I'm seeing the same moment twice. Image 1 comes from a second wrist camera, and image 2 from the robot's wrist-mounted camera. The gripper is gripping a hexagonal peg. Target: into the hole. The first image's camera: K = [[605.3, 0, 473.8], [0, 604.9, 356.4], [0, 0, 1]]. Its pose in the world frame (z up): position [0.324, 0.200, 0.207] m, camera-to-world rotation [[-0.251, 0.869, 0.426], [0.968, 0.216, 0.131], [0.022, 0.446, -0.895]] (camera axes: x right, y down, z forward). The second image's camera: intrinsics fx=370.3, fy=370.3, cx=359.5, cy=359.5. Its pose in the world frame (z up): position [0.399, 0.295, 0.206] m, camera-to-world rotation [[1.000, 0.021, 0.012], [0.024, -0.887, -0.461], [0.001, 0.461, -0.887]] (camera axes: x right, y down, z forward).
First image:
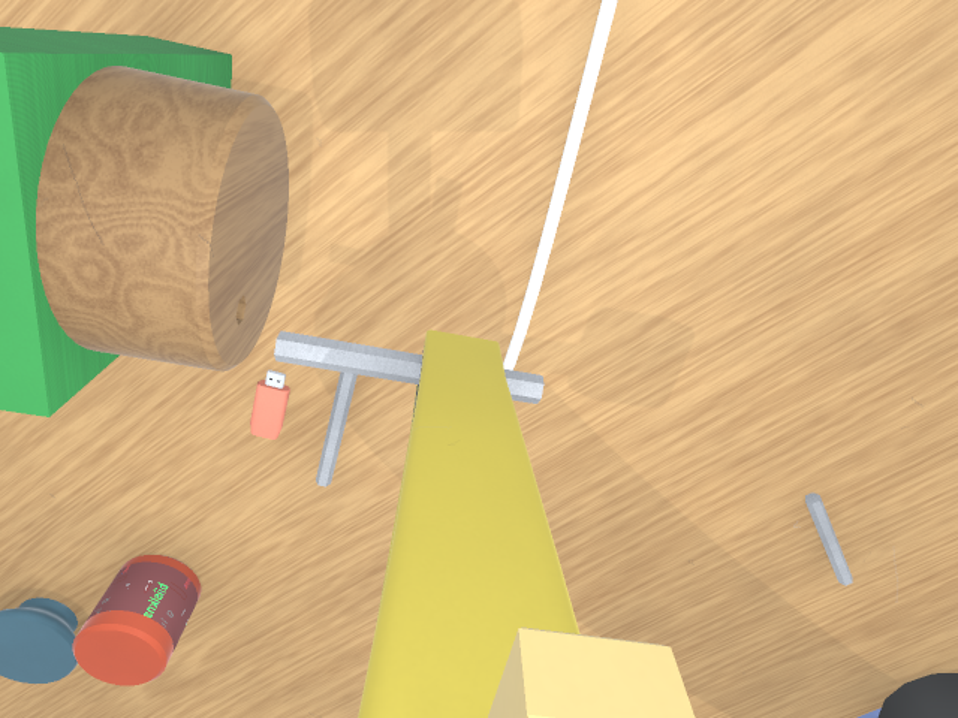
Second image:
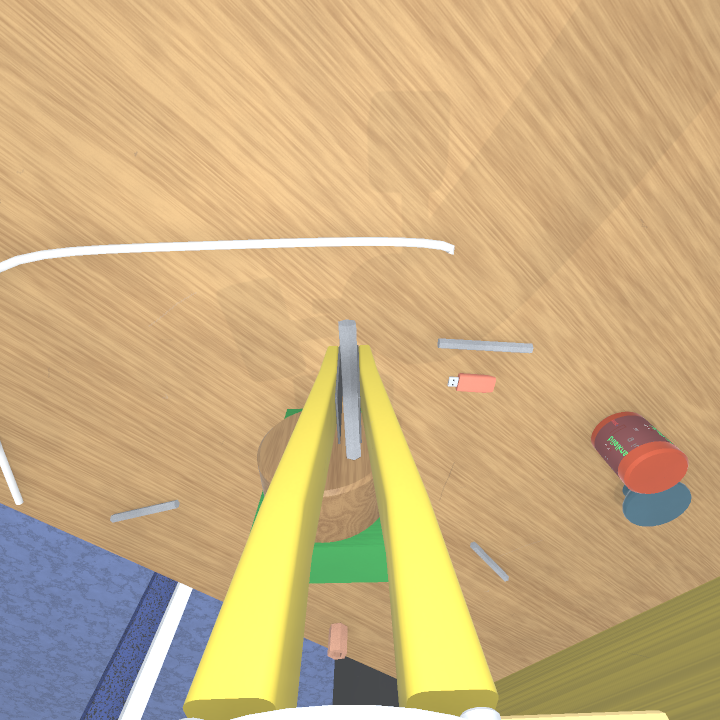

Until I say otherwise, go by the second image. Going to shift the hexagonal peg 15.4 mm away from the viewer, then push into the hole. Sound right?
Not yet. Turn the hexagonal peg 8° clockwise, as seen from its rear end. Then make that move, and slide it straight in.
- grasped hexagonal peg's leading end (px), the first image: (278, 345)
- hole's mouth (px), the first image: (241, 310)
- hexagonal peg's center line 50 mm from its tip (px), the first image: (473, 378)
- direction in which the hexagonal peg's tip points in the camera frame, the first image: [-0.98, -0.17, -0.11]
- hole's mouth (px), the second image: (353, 454)
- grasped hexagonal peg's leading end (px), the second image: (353, 454)
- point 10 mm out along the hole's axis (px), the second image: (352, 440)
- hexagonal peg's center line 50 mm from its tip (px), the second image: (349, 362)
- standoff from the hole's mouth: 14.1 mm
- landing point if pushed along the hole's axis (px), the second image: (354, 476)
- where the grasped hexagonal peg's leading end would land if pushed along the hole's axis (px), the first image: (221, 336)

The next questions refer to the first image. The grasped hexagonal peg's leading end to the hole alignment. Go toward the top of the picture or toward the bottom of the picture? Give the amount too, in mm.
up, 7.5 mm

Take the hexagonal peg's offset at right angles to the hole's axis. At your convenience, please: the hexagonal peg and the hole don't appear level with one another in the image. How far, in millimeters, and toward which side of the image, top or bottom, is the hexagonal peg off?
Toward the bottom, 7.5 mm
